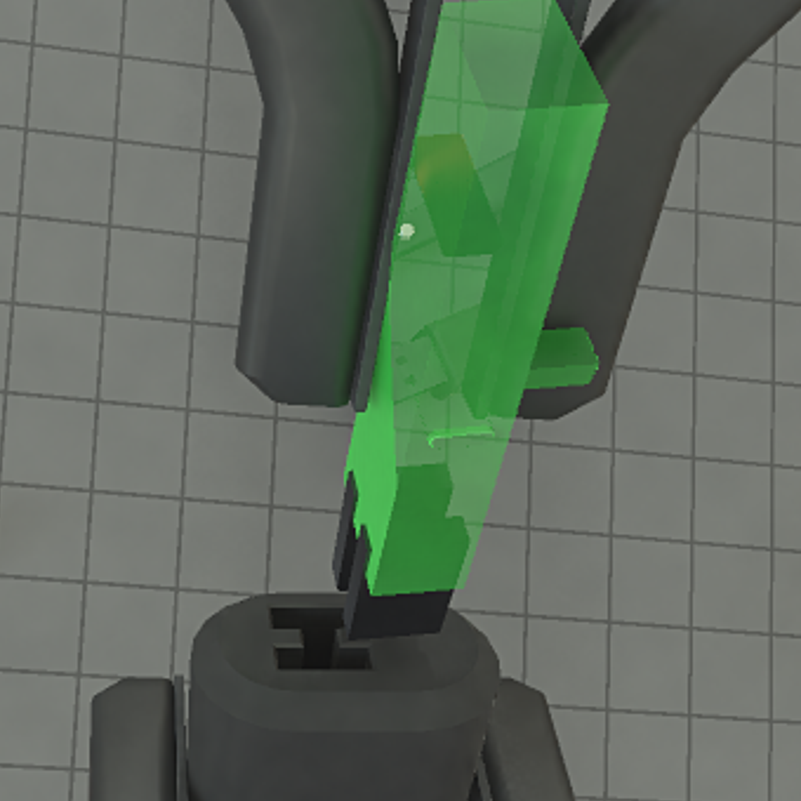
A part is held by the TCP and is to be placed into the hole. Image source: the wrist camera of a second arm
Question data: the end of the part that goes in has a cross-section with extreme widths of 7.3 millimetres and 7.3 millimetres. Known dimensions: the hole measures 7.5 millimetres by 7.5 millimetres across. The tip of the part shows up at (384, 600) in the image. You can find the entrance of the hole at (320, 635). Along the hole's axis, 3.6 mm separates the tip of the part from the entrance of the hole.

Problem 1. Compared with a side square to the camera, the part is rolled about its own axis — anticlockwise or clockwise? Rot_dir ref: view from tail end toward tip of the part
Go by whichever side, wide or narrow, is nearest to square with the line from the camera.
anticlockwise
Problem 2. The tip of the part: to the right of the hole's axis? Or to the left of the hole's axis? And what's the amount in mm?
4.6 mm right
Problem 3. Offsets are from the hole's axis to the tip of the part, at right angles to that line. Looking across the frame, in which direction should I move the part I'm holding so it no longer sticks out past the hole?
To the left.
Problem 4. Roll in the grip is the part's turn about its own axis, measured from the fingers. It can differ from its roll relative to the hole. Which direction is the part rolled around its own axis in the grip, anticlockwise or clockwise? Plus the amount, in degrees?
6° anticlockwise
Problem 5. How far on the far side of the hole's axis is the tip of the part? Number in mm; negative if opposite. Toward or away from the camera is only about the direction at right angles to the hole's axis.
+1.4
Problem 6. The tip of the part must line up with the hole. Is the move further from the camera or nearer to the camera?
nearer
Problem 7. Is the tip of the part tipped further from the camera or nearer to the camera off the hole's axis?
further
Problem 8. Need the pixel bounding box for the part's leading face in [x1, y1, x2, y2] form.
[332, 560, 438, 642]
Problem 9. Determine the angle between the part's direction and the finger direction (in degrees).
22
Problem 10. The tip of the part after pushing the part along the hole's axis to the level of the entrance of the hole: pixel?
(378, 633)
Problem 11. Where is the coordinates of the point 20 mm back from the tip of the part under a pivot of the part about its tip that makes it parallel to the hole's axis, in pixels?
(423, 382)
